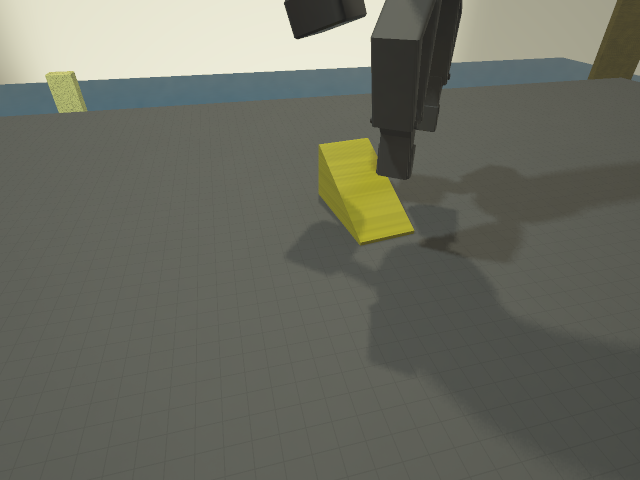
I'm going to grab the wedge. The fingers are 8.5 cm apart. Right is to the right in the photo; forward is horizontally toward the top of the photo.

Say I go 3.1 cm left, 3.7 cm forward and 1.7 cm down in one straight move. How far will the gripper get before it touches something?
All the way
